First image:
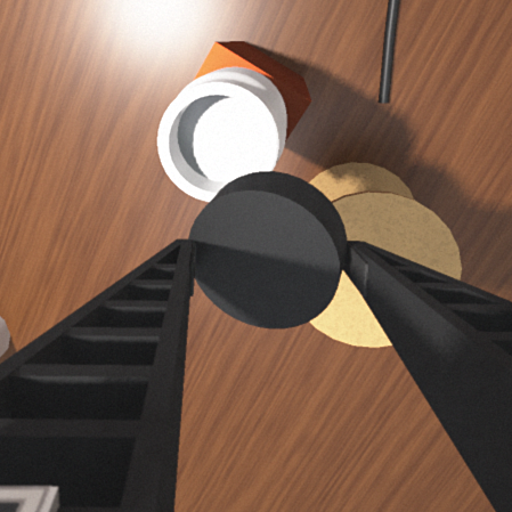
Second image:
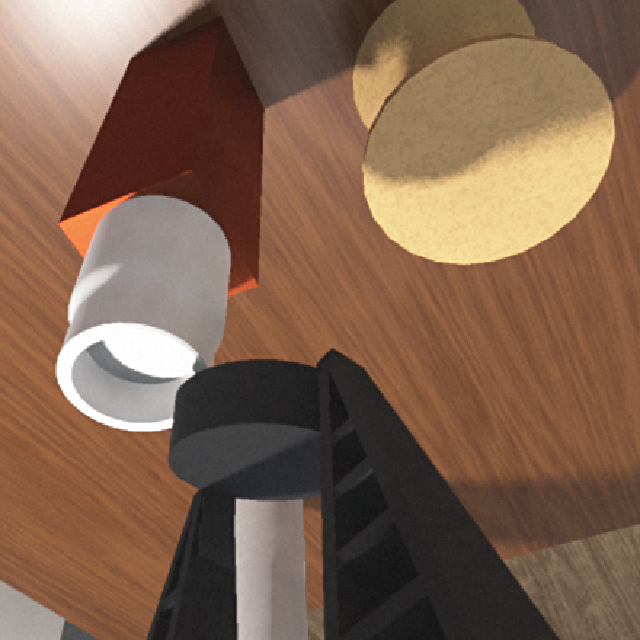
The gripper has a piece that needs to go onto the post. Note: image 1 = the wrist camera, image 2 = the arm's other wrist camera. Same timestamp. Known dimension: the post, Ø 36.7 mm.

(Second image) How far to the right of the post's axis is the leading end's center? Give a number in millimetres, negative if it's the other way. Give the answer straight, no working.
31.7
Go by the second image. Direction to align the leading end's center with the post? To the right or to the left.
Left
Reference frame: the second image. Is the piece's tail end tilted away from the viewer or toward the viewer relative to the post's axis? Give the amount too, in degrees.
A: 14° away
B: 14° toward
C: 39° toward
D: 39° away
A
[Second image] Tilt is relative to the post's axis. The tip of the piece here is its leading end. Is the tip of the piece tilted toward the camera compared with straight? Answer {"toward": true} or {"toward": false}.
{"toward": true}
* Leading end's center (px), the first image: (273, 238)
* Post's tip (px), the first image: (217, 144)
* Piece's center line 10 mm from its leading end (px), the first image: (264, 254)
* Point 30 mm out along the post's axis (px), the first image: (201, 168)
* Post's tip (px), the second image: (134, 383)
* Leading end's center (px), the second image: (267, 406)
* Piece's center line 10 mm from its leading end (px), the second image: (265, 446)
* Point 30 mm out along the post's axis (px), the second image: (111, 487)
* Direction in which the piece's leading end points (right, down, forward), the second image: [0.02, -0.83, 0.56]
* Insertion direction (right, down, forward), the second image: [0.00, -0.67, 0.74]
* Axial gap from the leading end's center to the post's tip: 6.3 mm
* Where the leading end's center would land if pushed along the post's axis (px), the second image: (267, 387)
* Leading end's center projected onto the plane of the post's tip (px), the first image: (274, 230)
